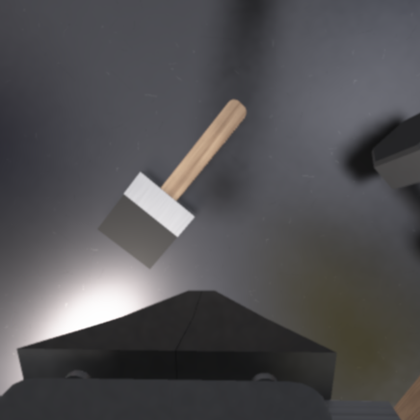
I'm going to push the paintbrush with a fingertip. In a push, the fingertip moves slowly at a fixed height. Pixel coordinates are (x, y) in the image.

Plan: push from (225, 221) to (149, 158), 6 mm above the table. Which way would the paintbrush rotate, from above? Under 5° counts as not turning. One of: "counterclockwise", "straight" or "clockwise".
counterclockwise
